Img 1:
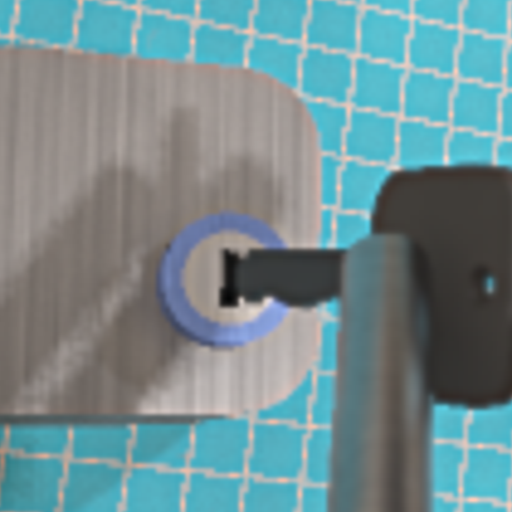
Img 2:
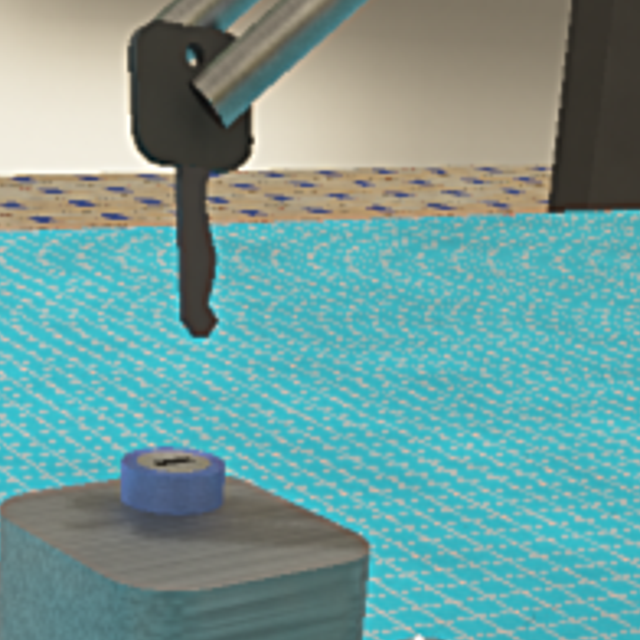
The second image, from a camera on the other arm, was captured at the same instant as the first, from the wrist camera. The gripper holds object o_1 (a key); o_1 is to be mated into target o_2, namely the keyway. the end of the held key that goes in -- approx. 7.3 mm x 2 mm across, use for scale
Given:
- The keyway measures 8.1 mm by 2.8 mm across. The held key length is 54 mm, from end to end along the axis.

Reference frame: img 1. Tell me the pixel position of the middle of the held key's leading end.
(243, 277)

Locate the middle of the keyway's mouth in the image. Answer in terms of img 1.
(230, 278)

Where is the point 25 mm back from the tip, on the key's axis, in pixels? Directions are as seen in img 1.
(355, 281)

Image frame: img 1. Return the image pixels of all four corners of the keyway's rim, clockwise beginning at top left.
(221, 249), (240, 250), (239, 306), (220, 306)

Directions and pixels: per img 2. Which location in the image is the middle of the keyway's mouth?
(173, 461)

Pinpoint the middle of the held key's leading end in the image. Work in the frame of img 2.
(200, 337)

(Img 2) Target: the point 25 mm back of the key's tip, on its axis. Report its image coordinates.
(195, 193)

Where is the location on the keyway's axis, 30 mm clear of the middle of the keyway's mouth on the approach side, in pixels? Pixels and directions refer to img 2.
(181, 295)

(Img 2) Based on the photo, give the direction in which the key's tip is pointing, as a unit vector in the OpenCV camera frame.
[0.04, 1.00, 0.04]

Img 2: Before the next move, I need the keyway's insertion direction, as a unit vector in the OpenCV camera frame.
[-0.06, 0.92, 0.38]

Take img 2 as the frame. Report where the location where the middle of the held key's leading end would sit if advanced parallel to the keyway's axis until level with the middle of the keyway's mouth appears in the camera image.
(194, 463)

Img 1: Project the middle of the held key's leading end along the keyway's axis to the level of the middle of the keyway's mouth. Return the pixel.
(213, 297)

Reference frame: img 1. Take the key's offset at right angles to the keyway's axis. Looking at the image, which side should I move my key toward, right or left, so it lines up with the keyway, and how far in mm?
Right, 2.3 mm

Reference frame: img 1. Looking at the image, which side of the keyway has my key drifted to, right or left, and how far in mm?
Left, 2.3 mm

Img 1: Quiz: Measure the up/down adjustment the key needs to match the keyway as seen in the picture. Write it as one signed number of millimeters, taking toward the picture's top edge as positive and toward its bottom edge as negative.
+2.9 mm

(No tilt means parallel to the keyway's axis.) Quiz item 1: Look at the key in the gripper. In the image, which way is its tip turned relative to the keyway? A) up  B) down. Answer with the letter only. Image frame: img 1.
A

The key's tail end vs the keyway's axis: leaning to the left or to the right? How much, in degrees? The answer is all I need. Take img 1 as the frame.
19.4 degrees right

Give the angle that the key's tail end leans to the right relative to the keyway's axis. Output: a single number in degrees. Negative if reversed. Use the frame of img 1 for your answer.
19.4

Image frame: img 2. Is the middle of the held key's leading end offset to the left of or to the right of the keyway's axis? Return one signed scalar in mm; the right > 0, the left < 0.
3.7

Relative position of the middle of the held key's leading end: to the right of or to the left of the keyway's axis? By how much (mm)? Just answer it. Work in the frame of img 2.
3.7 mm right
